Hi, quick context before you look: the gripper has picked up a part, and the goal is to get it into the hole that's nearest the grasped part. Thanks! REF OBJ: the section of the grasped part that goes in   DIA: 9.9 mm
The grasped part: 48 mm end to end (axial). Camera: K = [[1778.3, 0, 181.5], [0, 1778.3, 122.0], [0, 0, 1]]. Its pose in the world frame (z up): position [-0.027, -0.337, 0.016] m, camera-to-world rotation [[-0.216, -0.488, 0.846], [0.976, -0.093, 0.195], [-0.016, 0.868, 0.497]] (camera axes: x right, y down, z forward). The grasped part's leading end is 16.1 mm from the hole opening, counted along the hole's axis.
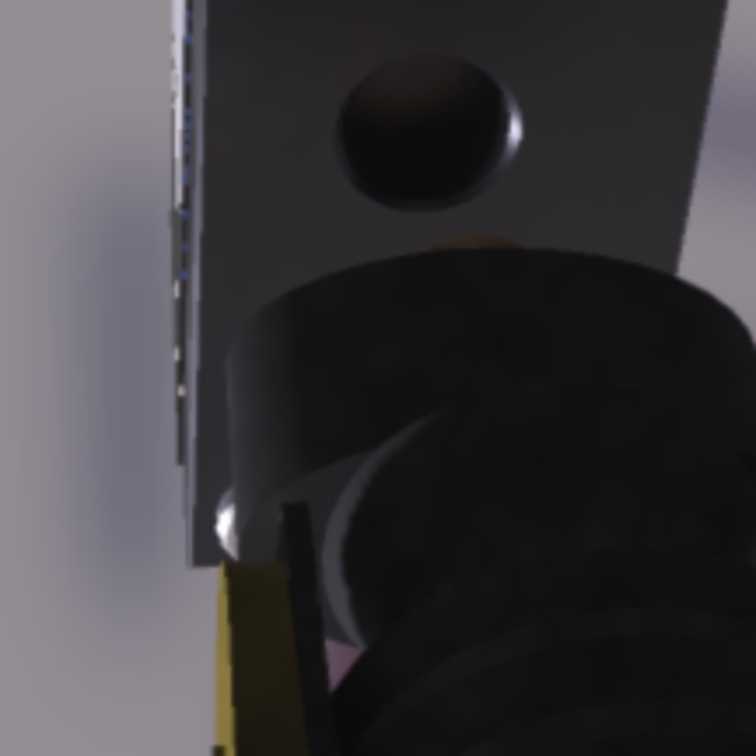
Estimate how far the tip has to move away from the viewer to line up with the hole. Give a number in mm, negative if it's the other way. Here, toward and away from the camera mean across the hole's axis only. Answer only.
0.0

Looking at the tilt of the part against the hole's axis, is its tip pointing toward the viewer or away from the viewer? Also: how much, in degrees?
toward, 0.2°

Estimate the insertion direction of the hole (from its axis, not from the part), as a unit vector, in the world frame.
[0.98, 0.20, 0.00]

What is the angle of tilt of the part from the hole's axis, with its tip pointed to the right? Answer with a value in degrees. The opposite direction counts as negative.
0.6

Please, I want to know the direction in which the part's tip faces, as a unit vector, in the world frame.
[0.98, 0.20, -0.01]

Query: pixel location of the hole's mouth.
[427, 133]

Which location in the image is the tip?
[471, 289]

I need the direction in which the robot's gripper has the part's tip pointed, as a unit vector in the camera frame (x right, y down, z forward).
[-0.01, -0.50, 0.86]

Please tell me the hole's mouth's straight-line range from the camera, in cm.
10.8 cm

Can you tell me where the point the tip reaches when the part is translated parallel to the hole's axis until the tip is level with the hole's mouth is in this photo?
[427, 134]
